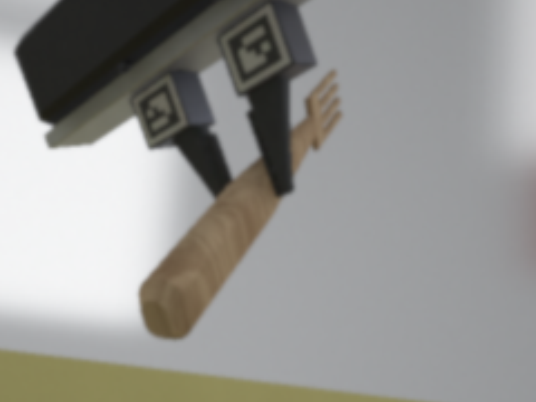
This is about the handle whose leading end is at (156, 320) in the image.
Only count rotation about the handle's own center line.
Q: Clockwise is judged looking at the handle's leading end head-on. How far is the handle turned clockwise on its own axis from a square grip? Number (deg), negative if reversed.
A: +16.7
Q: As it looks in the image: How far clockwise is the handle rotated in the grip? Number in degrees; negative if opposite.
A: +16.7
